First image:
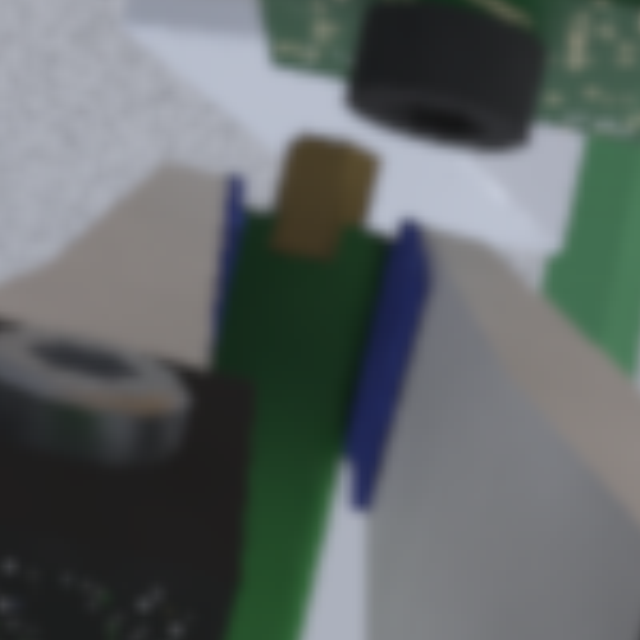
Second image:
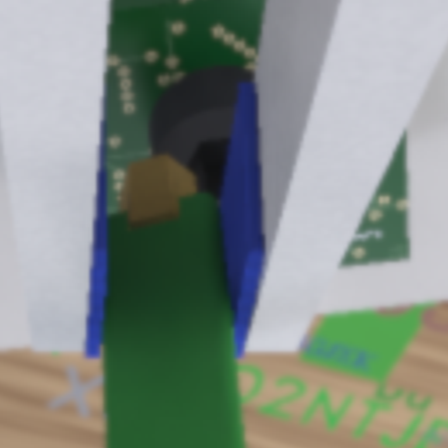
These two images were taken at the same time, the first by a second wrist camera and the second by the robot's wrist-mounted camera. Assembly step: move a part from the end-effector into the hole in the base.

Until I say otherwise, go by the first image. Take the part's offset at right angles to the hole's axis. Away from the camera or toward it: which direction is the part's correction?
Away from the camera.

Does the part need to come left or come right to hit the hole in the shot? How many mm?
Right, 6.7 mm
